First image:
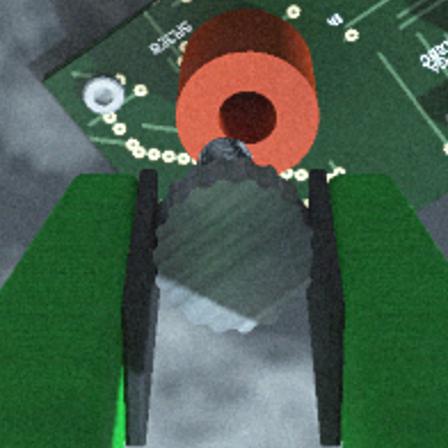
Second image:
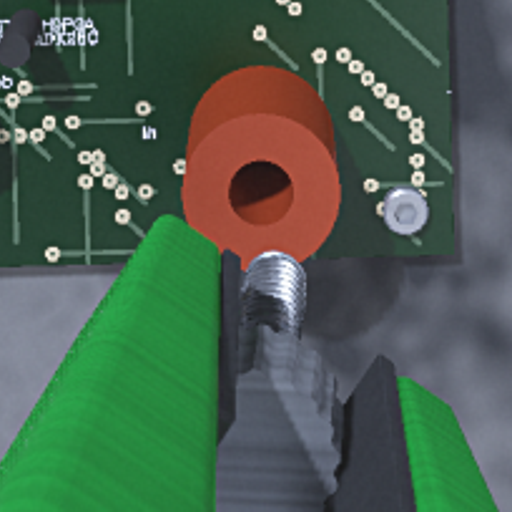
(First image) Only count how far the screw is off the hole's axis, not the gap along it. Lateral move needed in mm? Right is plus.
2 mm
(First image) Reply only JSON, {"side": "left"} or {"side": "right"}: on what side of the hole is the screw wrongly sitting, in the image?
{"side": "left"}
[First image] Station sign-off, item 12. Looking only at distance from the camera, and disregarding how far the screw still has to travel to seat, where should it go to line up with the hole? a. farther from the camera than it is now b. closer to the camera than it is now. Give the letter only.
a
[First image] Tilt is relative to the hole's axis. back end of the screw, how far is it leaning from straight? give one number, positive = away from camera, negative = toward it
-7°
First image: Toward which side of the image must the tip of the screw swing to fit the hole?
Right
